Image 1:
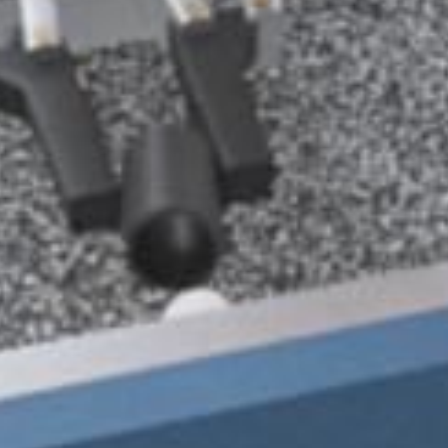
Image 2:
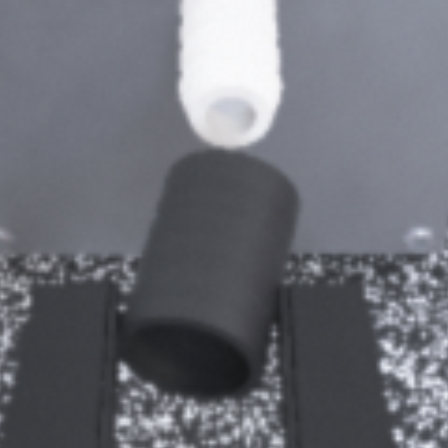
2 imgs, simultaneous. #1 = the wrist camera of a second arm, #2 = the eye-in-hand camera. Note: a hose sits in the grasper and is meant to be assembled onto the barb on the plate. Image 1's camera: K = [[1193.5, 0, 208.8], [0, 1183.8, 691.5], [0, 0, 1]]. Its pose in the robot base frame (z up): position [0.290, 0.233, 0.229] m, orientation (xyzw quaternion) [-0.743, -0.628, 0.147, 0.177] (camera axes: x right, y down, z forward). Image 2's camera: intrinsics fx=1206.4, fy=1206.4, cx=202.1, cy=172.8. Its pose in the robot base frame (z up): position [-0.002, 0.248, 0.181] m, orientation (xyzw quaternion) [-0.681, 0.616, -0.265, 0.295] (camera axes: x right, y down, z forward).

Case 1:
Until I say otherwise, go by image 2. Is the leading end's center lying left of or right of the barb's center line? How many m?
0.0000 m
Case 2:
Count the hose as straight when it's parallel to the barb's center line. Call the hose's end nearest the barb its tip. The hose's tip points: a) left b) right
b
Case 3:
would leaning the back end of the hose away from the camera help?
no
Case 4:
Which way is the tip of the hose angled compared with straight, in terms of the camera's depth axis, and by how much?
Toward the camera, 6°
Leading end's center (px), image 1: (172, 252)
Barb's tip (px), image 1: (195, 315)
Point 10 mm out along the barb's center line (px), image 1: (181, 276)
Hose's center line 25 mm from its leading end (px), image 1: (168, 173)
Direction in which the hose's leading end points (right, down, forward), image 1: [0.05, 0.83, -0.55]
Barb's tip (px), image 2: (231, 116)
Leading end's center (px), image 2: (232, 194)
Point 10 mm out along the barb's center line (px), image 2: (232, 162)
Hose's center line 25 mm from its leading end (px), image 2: (191, 347)
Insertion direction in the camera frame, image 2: [0.00, -0.69, 0.73]
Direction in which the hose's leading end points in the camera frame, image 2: [0.22, -0.75, 0.62]
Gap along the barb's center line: 0.0165 m
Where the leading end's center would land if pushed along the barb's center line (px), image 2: (230, 116)
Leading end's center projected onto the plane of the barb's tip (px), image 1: (195, 315)
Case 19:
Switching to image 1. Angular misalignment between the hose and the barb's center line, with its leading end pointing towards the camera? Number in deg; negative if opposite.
+10
